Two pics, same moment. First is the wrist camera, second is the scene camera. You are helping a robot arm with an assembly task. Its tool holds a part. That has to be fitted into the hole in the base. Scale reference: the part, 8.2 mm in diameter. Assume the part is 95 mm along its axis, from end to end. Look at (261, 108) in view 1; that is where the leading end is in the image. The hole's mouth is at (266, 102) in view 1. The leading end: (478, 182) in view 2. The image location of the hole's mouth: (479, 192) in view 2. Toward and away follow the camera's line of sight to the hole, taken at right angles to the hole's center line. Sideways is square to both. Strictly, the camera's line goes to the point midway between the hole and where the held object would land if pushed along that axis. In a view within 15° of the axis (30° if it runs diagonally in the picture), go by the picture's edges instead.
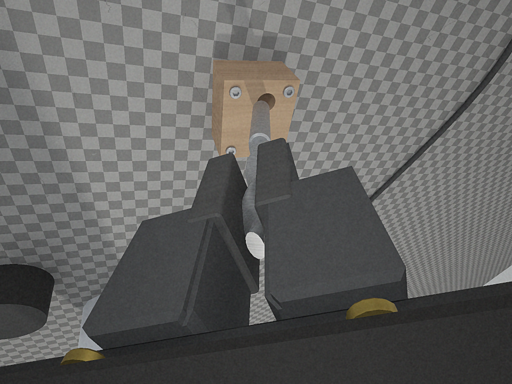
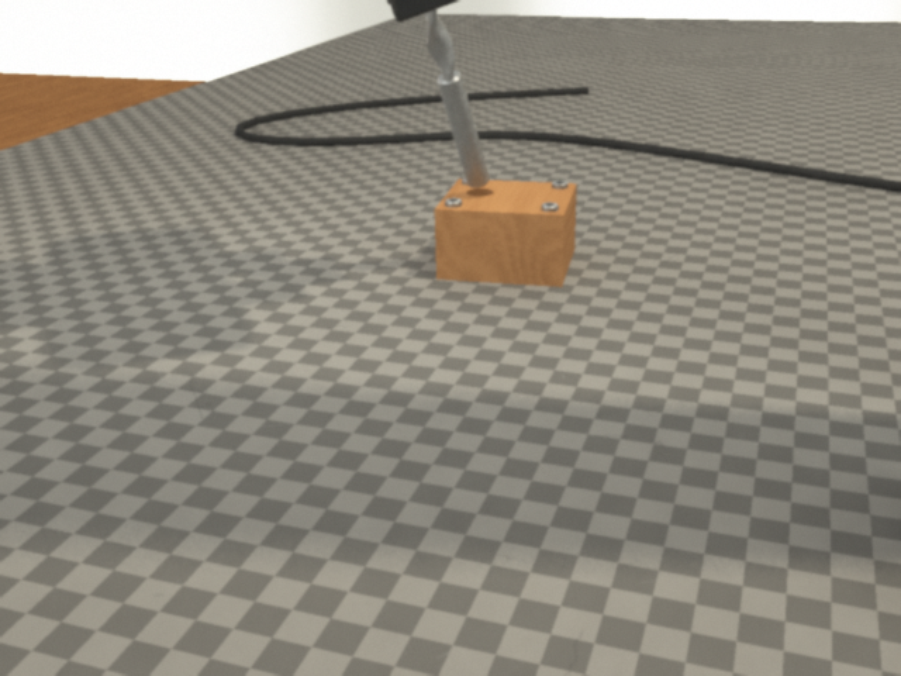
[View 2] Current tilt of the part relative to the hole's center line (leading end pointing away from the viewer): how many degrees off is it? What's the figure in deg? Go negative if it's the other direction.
+18
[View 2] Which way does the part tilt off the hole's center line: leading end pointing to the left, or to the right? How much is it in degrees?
right, 13°
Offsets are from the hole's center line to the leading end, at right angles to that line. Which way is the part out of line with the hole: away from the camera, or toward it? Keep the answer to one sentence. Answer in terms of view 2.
It is out of line toward the camera.
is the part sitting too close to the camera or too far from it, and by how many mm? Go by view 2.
too close to the camera, 4.2 mm
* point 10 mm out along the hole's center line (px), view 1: (272, 112)
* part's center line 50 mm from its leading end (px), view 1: (259, 152)
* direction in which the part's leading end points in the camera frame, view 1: [0.03, -0.55, 0.83]
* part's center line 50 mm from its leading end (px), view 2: (442, 55)
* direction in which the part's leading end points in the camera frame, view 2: [0.25, 0.71, 0.66]
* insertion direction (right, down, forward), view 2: [0.02, 0.91, 0.42]
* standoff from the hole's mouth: 4.8 mm
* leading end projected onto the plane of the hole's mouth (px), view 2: (479, 195)
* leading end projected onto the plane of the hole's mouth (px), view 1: (258, 103)
